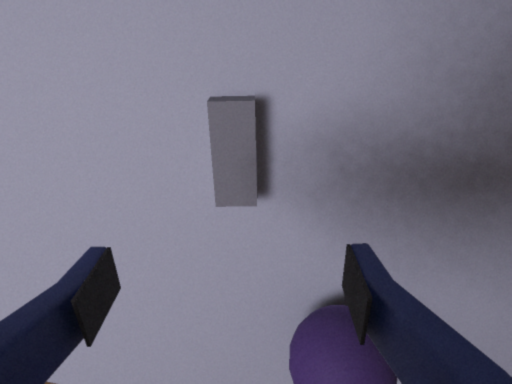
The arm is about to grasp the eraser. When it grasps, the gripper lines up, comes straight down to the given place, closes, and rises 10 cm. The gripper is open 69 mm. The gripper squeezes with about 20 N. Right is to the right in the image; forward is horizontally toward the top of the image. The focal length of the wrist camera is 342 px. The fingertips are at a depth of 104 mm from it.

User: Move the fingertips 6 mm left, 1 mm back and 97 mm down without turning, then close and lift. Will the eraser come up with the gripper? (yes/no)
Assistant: yes

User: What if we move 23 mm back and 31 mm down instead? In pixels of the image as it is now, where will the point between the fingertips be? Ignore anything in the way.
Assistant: (237, 263)

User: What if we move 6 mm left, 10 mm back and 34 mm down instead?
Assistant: (222, 233)

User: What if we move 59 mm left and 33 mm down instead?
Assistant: (86, 211)
